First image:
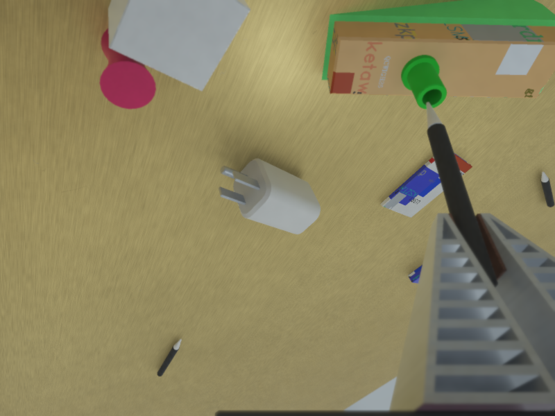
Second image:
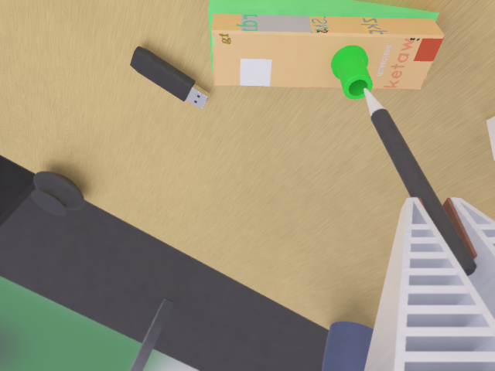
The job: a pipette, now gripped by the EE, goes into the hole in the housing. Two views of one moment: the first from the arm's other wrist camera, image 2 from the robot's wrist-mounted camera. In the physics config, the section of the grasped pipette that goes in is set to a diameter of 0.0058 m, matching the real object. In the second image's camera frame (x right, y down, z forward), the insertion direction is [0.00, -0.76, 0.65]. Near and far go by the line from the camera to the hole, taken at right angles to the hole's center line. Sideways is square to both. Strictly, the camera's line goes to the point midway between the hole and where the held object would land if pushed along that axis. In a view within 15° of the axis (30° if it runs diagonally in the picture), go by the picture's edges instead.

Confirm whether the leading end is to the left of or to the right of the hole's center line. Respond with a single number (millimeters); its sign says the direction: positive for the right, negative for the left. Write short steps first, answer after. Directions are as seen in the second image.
Leading end at (365, 89), hole at (358, 88)
Gap along the axis ≈ 2.5 mm
Pushed straight in, it lands at (363, 85)
Its miss has a component of 6.1 px to the right
Scale that way ≈ 2.61 px/mm
Offset = 6.1 / 2.61 = 2.3 mm
Answer: +2.3
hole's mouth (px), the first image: (432, 97)
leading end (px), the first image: (427, 103)
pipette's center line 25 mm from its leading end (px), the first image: (439, 142)
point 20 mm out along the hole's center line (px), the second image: (368, 118)
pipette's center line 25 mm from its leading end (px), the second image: (386, 128)
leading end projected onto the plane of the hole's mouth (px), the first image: (426, 99)
